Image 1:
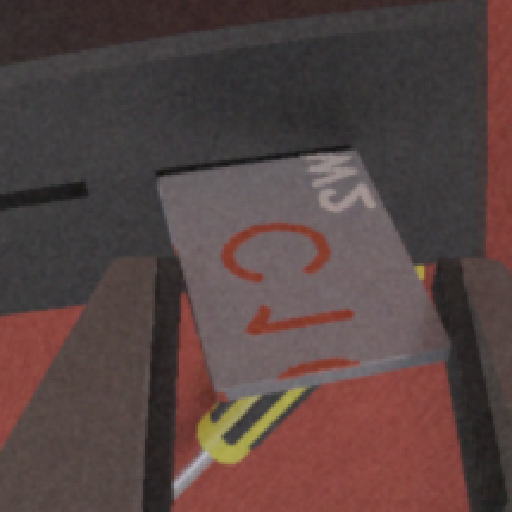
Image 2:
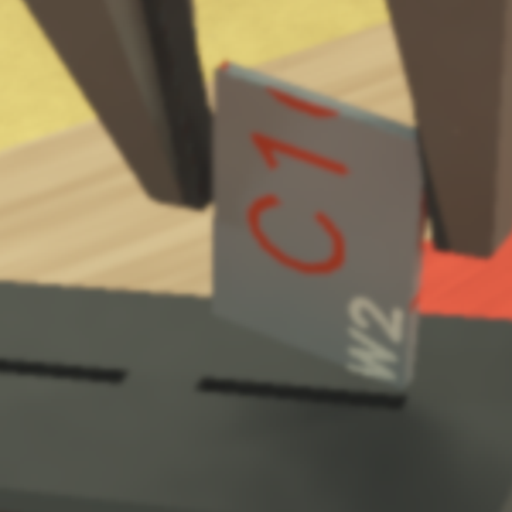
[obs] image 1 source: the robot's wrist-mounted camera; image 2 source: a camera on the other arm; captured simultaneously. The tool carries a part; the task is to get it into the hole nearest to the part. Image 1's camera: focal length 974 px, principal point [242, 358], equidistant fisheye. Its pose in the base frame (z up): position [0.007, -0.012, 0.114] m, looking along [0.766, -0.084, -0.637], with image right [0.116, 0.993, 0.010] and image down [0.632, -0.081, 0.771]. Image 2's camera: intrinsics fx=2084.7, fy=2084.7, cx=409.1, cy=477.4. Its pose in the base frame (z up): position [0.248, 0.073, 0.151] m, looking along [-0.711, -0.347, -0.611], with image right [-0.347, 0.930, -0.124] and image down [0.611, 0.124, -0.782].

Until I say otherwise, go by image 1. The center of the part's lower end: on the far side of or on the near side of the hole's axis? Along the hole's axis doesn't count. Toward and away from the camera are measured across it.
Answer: Near side
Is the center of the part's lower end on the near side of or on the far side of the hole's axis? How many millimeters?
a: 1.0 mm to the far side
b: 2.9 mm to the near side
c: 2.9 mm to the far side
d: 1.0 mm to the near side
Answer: b
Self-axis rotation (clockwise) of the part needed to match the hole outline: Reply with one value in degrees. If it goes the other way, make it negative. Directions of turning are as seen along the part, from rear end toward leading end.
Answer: -9.6
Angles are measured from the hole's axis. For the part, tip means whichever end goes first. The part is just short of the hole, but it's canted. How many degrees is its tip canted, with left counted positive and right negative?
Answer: +12.6°
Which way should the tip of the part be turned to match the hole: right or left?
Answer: Right
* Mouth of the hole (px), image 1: [253, 165]
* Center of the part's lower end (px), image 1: [258, 168]
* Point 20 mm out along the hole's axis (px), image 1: [256, 281]
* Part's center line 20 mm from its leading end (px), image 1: [303, 287]
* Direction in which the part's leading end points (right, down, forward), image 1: [-0.23, -0.75, 0.62]
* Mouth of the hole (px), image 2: [299, 393]
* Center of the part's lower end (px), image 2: [310, 347]
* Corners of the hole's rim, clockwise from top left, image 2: [202, 376], [409, 395], [401, 410], [193, 390]
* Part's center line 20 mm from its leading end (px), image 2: [318, 198]
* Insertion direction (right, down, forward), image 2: [0.12, 0.78, 0.61]
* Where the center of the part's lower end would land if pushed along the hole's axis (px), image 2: [316, 378]
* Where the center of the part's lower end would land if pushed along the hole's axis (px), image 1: [257, 146]
